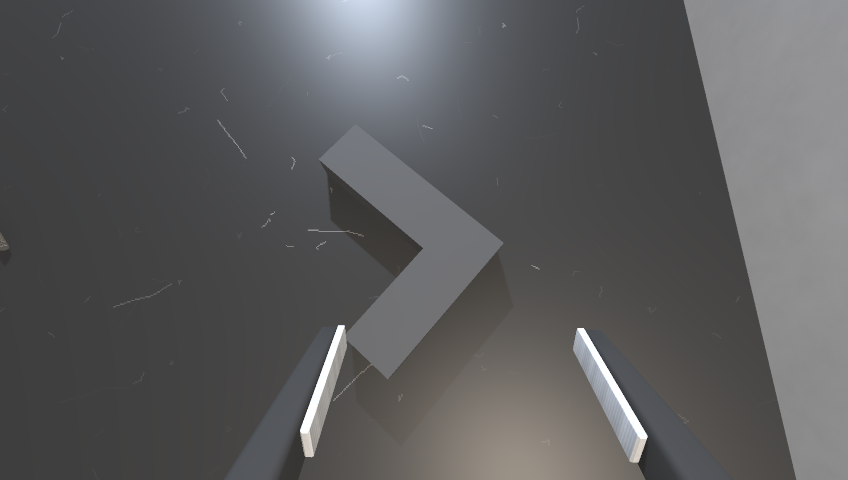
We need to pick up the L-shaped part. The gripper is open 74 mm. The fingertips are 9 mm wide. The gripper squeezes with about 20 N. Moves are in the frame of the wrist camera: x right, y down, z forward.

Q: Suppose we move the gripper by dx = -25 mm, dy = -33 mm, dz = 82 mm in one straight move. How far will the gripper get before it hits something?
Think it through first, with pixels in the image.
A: Path of the gripper's tip: (459, 337) to (398, 236)
Height above the table: 60 mm to -9 mm
After 61 mm, a finger hits the L-shaped part at (493, 254).
Answer: About 61 mm

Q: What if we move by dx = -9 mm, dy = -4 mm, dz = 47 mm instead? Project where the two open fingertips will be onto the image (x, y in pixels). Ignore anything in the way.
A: (347, 300) and (512, 302)
